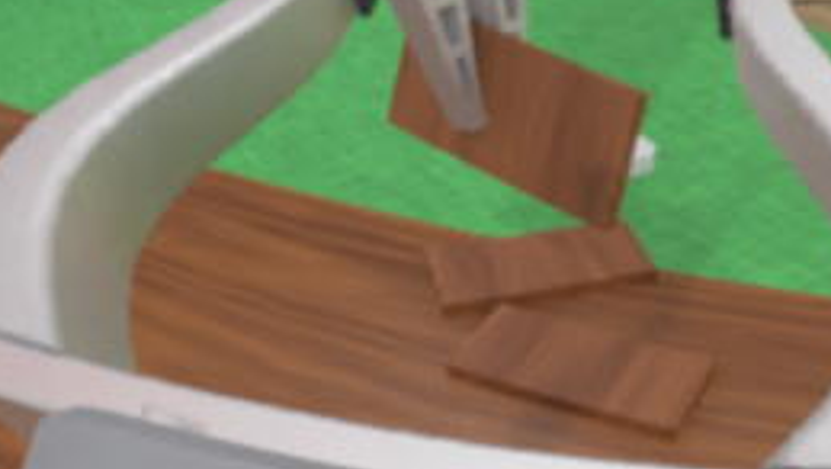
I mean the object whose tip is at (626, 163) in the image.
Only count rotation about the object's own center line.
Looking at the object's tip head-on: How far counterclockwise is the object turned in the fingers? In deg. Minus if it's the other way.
-17
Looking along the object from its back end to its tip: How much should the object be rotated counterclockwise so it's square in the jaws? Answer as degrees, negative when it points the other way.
-17
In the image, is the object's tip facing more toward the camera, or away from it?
toward
